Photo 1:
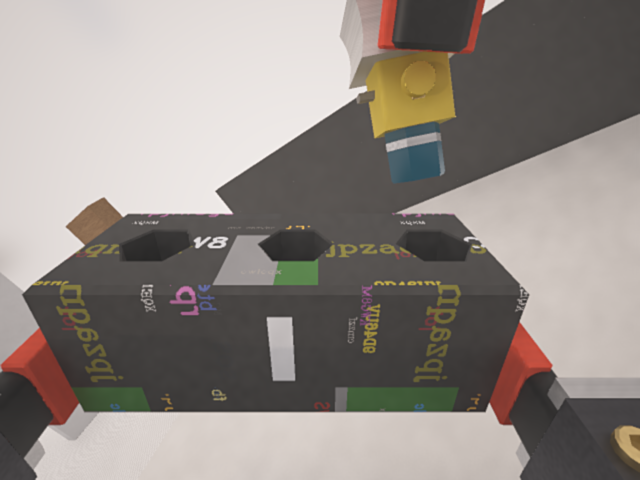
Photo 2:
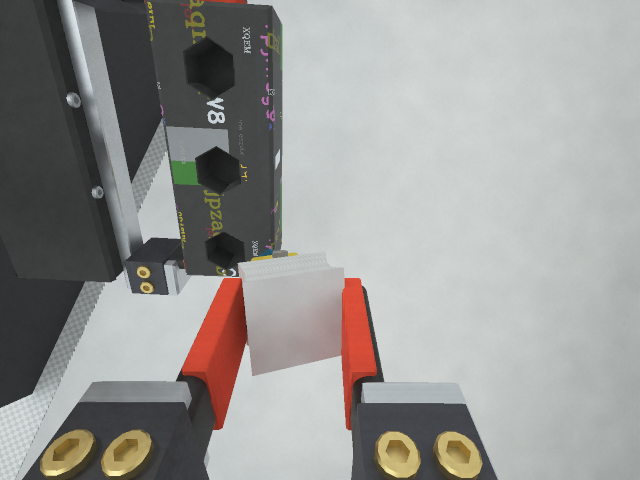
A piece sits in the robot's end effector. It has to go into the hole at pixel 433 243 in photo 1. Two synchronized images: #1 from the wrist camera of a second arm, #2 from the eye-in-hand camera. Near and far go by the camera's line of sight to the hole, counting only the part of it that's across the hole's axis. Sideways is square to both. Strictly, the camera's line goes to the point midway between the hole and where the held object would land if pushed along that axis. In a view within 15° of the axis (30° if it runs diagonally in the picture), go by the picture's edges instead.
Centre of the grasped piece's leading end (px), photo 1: (418, 178)
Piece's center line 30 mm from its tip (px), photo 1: (401, 57)
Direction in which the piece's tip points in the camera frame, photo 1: [0.20, 0.96, 0.19]
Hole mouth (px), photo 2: (225, 251)
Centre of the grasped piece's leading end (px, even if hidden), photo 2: (269, 266)
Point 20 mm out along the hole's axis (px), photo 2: (210, 279)
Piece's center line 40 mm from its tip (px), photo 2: (296, 317)
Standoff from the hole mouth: 9.7 mm
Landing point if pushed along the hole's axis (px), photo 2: (273, 253)
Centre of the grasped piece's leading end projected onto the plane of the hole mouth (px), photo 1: (413, 212)
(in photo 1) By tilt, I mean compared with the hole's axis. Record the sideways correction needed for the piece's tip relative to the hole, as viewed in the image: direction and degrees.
Left, 16°
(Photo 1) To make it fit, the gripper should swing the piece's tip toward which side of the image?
Left
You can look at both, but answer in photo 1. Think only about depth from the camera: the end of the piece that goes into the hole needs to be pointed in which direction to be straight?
Away from the camera
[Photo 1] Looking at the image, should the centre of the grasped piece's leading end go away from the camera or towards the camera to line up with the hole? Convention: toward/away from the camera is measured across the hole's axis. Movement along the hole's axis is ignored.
Towards
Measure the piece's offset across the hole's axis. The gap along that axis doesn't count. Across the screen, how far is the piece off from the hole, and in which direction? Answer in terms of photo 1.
6.0 mm to the left
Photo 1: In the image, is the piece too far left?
Yes
